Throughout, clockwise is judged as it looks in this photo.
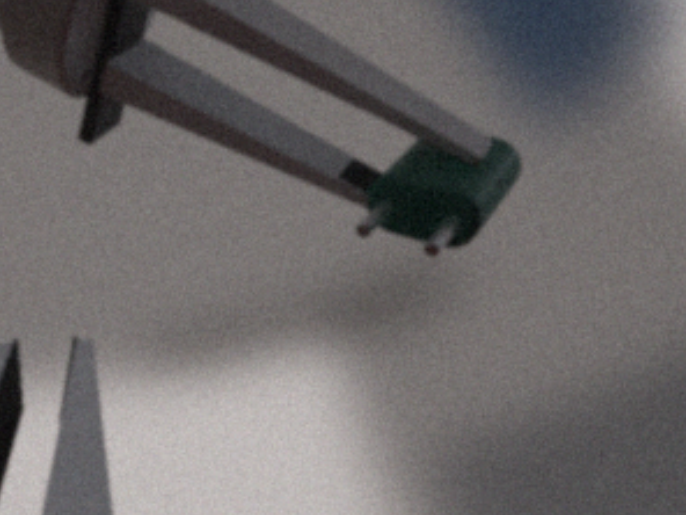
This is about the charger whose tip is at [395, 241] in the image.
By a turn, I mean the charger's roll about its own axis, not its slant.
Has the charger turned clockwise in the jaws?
no
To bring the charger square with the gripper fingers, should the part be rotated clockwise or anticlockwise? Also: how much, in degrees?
clockwise, 18 degrees
